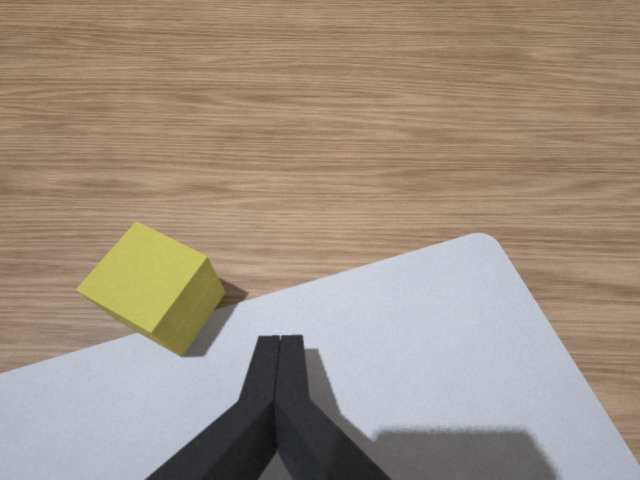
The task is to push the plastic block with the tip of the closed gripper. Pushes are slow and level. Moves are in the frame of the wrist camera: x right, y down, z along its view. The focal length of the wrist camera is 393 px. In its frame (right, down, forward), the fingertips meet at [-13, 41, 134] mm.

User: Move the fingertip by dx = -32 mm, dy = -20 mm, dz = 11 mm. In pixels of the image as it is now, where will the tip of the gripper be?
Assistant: [199, 295]

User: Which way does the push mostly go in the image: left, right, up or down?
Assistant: left

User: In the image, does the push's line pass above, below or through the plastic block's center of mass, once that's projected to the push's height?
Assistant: Above it

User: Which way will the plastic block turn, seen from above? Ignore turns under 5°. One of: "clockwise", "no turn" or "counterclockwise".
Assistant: counterclockwise
